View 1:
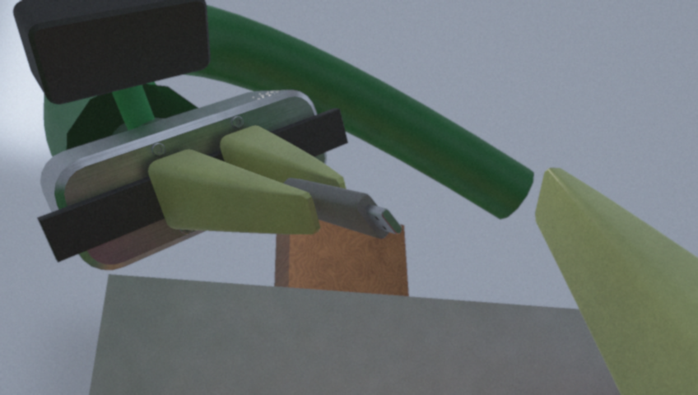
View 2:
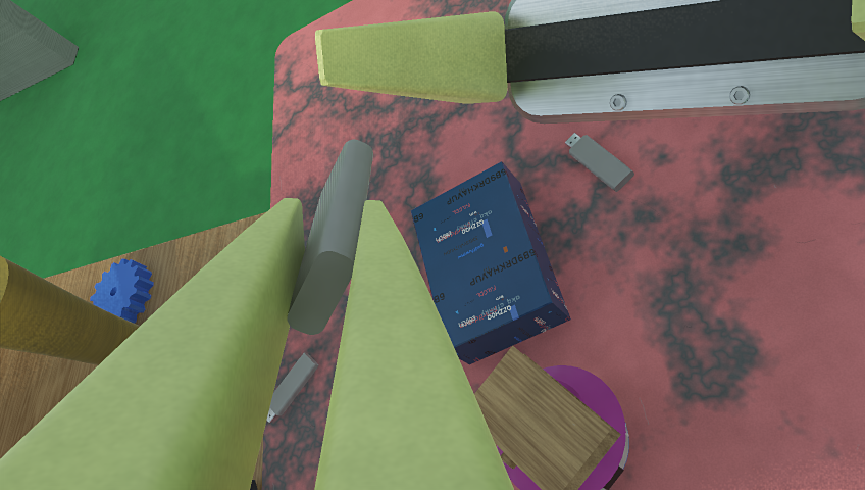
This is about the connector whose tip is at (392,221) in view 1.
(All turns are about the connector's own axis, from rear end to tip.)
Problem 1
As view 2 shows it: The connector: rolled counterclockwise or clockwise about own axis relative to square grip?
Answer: Clockwise

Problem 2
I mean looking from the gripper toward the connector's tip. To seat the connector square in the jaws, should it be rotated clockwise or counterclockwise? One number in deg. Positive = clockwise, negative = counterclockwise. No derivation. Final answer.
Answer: -25

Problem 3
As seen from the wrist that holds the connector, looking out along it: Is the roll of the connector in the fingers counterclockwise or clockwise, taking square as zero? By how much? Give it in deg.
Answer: 25° clockwise

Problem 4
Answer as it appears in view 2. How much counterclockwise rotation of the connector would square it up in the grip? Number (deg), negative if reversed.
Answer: 25

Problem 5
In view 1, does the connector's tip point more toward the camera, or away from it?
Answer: Toward
